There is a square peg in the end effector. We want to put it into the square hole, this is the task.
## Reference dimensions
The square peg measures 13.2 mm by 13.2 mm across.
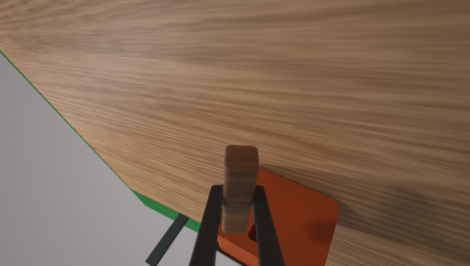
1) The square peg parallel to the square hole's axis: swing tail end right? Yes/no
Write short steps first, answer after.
Tip at [234, 222]
50 mm back along its center line: [240, 167]
If it were straight, that would be at [228, 174]
The difference has a component of 11.9 px right
At about 2.48 px/mm, that's 11.9 / 2.48 = 4.8 mm
Its tail end leans asin(4.8 / 50) = 6° that way, so its tip points left
=> No
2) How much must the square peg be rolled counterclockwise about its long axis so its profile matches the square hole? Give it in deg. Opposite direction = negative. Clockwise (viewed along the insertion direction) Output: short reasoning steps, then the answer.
Across its tip, its midline runs from [223, 221] to [244, 222]
Matched to the square hole, that would run from [224, 216] to [243, 227]
So it's rolled about 29° counterclockwise
=> -29
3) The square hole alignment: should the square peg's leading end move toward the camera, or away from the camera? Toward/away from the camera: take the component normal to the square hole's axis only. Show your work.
Tip at [234, 222], square hole at [260, 232]
Gap along the axis ≈ 30.1 mm
Pushed straight in, it lands at [236, 239]
Its miss has a component of 7.2 px toward the camera
Scale that way ≈ 1.57 px/mm
Offset = 7.2 / 1.57 = 4.6 mm
=> Away
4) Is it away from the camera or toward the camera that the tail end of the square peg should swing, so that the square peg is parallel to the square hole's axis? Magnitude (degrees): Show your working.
If it were straight, the square peg would be seen about 21° from end-on
It's seen about 25° from end-on
Its tail end leans 25 - 21 = 4° away from the camera, so its tip points toward the camera
=> 4° toward
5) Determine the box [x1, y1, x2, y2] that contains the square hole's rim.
[246, 218, 274, 247]
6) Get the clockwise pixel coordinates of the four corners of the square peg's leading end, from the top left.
[223, 211], [244, 212], [245, 233], [222, 232]
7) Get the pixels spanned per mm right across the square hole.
1.5
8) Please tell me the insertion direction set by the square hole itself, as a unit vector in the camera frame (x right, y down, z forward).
[0.03, 0.65, 0.75]
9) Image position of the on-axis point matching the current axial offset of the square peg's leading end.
[262, 214]
